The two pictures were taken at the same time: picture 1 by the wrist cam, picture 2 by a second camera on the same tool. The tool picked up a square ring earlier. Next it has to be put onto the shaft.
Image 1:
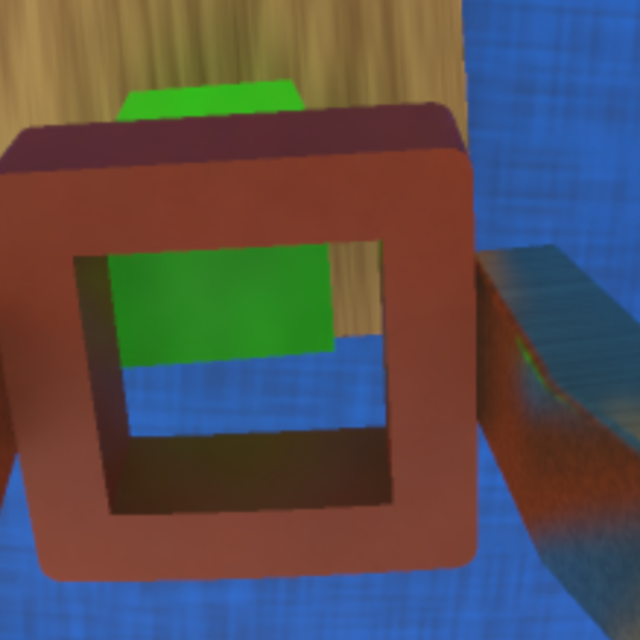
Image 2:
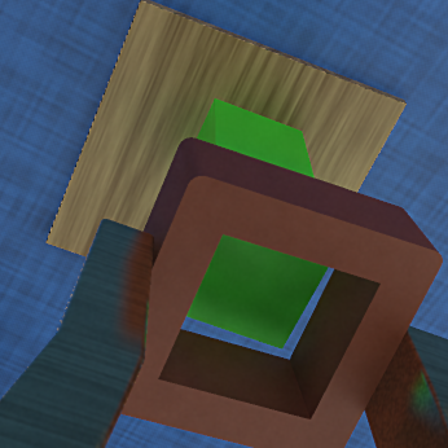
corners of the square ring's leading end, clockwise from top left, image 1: [12, 126], [453, 99], [462, 484], [68, 500]

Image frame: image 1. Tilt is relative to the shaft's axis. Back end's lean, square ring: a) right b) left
b

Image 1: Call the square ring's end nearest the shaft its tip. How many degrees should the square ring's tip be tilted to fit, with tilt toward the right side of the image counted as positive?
-5°
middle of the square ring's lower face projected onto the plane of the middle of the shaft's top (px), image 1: [245, 300]
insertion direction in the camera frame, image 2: [0.03, -0.37, 0.93]
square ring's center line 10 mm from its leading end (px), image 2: [264, 317]

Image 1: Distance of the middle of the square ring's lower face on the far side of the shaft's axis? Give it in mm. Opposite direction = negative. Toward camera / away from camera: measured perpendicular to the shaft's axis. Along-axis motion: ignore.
+4

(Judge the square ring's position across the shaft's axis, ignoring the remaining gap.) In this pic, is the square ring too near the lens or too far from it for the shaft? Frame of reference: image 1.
Too far
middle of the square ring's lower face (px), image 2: [251, 278]

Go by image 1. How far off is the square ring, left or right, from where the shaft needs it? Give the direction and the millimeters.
2 mm right

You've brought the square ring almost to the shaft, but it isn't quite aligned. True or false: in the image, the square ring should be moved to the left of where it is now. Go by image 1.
True
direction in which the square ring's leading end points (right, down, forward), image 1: [0.03, -0.29, 0.96]
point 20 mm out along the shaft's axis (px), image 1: [218, 324]
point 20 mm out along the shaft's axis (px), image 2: [259, 377]
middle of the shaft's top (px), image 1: [218, 256]
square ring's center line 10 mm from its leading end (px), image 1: [240, 369]
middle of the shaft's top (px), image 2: [251, 284]
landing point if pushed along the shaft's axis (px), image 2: [249, 258]

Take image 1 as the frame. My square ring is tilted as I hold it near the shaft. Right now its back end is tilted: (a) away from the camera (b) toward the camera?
a
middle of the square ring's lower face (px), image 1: [247, 317]
